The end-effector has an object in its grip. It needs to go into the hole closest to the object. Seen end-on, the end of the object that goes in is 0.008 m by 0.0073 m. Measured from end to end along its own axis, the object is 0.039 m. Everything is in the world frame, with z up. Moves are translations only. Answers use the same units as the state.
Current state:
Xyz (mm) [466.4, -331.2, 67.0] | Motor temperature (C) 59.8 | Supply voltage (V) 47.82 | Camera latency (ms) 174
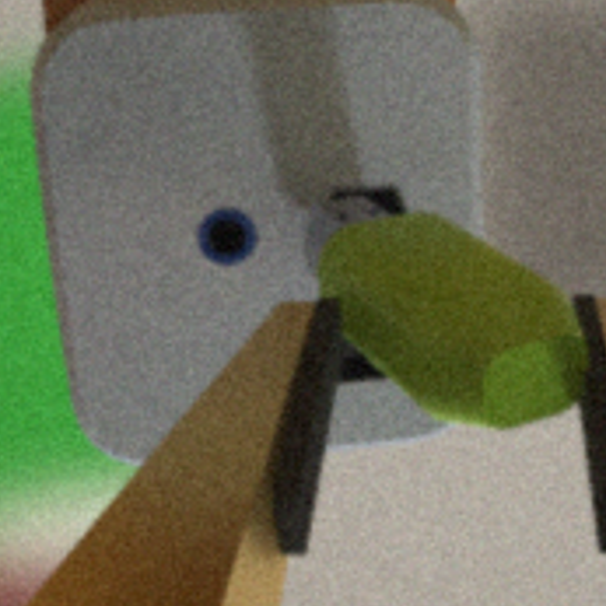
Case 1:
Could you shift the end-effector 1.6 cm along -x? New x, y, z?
[450.4, -331.2, 67.0]
